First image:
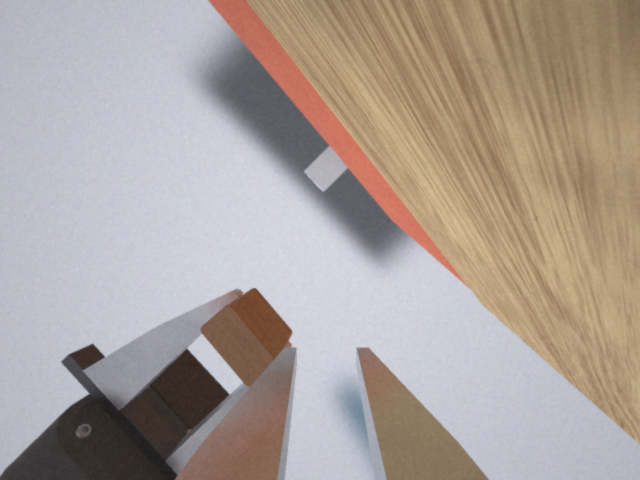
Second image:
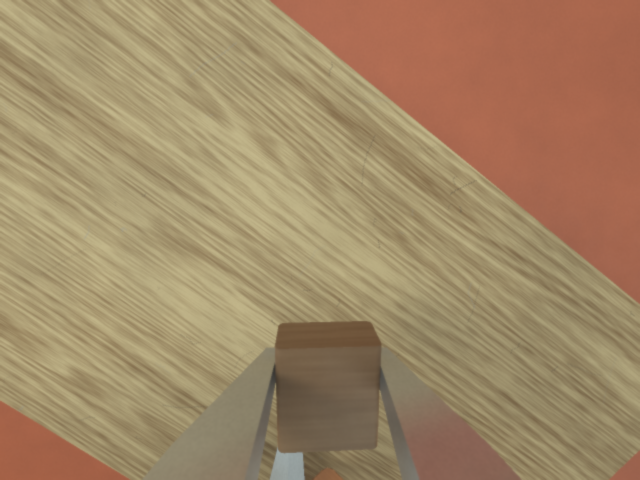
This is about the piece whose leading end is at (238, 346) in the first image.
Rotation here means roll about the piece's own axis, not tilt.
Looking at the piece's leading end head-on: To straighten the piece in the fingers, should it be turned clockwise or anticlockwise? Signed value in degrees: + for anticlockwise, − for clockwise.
3

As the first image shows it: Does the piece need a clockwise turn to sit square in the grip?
No

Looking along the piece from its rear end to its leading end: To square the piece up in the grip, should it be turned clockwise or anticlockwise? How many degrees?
3° clockwise
